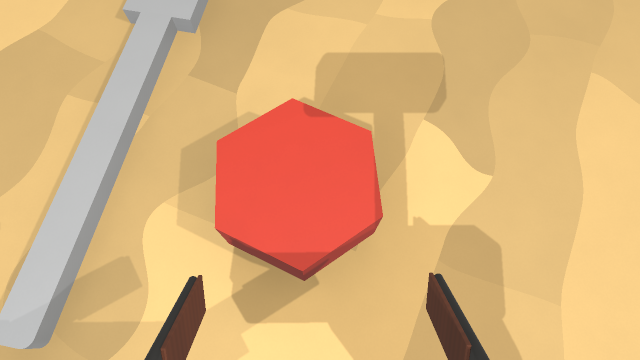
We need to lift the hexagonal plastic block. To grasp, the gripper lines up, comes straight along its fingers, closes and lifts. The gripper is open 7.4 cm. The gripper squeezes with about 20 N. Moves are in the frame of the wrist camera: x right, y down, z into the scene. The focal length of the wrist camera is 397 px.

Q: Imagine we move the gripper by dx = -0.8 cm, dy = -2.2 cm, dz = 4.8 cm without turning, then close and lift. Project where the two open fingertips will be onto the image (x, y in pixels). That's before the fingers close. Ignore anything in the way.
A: (218, 213) and (381, 212)

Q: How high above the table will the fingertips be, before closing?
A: 1.3 cm

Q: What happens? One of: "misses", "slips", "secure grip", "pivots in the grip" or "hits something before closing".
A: secure grip

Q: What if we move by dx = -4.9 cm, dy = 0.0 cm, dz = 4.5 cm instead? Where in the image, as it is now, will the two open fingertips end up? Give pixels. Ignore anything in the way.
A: (122, 263) and (289, 261)
